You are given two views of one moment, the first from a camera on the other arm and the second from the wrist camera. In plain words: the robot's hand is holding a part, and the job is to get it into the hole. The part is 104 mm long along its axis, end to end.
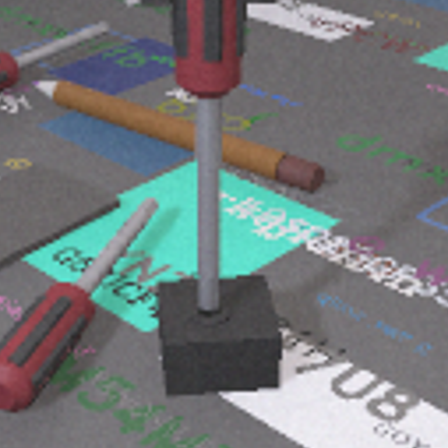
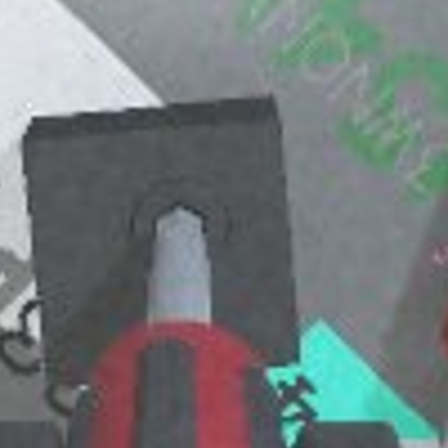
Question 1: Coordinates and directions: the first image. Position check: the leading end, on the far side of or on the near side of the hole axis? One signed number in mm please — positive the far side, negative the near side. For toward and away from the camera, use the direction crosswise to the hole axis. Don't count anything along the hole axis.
0

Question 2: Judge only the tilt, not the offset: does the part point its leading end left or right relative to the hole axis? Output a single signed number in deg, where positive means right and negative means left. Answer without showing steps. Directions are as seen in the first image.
0
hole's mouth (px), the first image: (209, 310)
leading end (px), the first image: (209, 305)
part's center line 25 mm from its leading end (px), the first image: (209, 220)
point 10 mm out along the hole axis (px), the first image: (209, 277)
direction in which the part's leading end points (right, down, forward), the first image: [0.02, 0.83, 0.56]
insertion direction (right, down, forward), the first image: [0.02, 0.83, 0.56]
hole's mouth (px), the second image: (180, 229)
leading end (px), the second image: (179, 231)
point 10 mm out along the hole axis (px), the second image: (180, 250)
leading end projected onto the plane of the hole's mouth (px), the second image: (179, 228)
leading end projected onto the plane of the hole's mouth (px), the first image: (209, 310)
